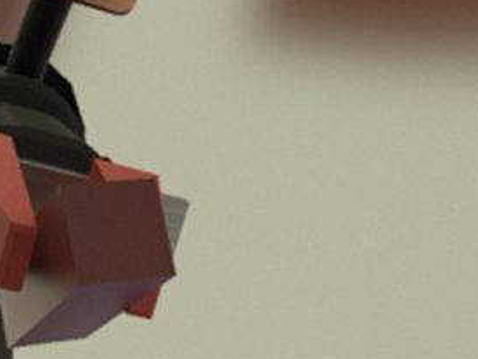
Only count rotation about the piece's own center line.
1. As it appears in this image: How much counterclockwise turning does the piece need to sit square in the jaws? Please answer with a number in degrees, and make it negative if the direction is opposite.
-18

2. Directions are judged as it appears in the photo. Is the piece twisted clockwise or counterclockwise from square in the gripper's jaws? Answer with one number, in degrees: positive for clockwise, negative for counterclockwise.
-18
